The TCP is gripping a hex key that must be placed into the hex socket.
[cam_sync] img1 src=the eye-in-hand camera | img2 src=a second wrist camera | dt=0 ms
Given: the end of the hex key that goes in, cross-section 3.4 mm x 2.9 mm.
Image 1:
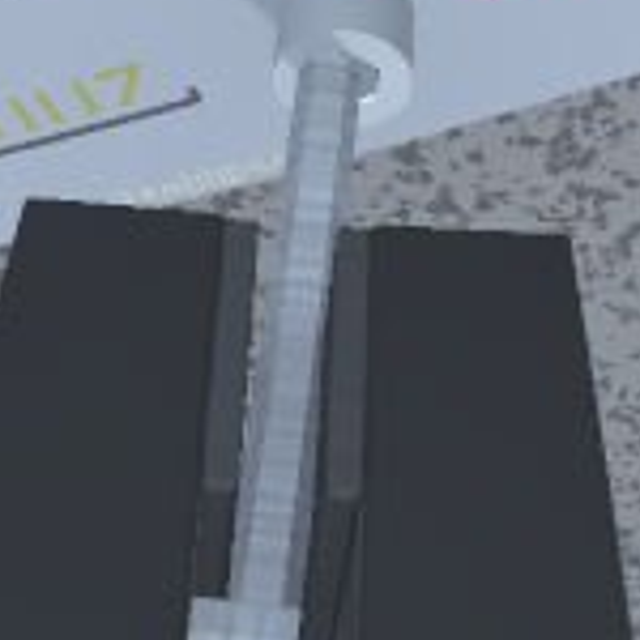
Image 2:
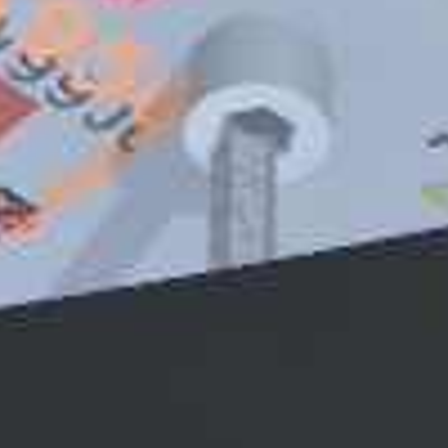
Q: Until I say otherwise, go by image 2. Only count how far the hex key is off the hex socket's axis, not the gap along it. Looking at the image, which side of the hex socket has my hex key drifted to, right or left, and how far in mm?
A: Left, 0.6 mm
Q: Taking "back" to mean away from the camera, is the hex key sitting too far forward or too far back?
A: too far back
